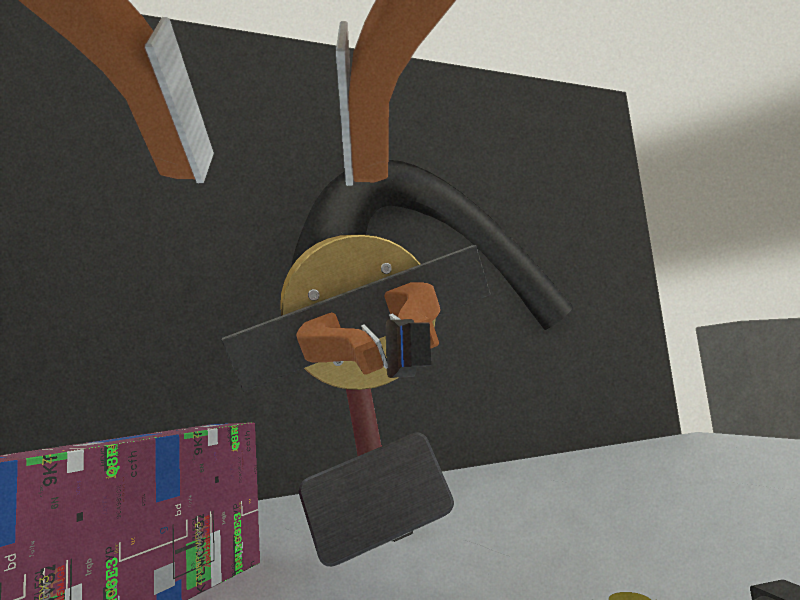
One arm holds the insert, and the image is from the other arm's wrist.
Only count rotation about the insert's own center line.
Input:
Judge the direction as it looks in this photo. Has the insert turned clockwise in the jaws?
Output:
Yes
